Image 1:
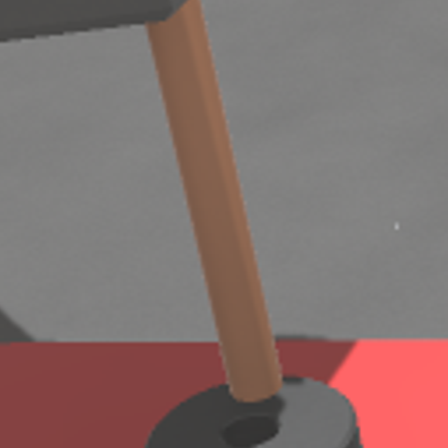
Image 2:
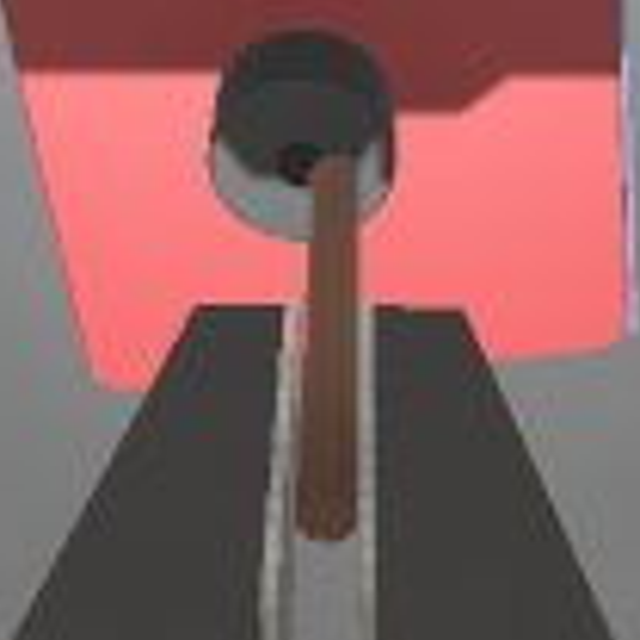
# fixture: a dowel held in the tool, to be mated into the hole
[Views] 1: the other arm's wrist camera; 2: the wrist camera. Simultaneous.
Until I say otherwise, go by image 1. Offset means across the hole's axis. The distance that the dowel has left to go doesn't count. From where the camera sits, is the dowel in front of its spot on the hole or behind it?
behind
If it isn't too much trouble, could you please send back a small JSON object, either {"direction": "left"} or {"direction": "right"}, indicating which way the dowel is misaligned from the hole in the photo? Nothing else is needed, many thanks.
{"direction": "right"}
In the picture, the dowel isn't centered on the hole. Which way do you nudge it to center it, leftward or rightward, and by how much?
Leftward, 1 mm
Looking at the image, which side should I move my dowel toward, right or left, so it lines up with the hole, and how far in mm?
Left, 1 mm
